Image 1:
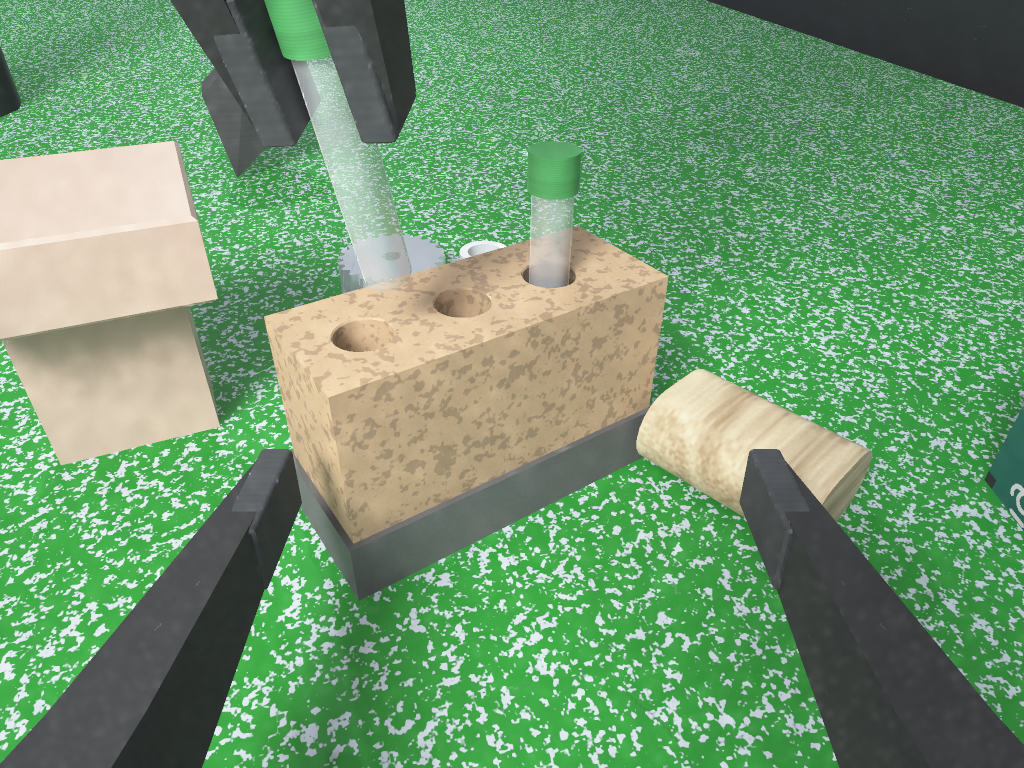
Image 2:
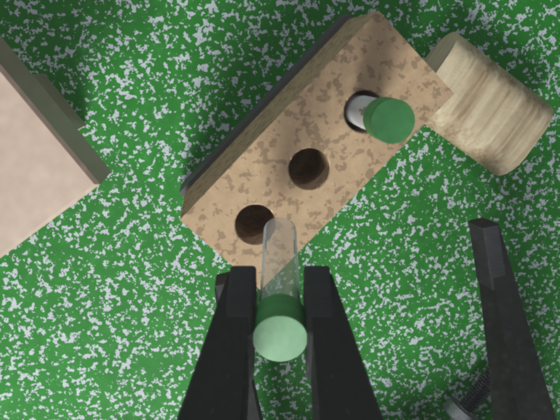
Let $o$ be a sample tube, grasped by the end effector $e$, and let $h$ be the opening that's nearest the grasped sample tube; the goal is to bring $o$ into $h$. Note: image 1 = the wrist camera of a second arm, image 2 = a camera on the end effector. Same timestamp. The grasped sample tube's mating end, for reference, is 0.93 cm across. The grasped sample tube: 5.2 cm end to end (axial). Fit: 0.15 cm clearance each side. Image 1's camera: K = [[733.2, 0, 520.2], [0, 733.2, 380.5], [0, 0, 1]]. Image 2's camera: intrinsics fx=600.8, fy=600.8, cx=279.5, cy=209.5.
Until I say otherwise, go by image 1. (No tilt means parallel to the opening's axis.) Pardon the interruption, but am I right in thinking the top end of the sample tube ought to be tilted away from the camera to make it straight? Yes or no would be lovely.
Yes
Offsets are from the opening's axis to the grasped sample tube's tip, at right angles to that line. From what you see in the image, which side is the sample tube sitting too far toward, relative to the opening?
The right
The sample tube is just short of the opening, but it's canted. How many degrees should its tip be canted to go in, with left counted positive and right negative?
+9°
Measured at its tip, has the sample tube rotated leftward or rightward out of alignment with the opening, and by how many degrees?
Rightward, 9°
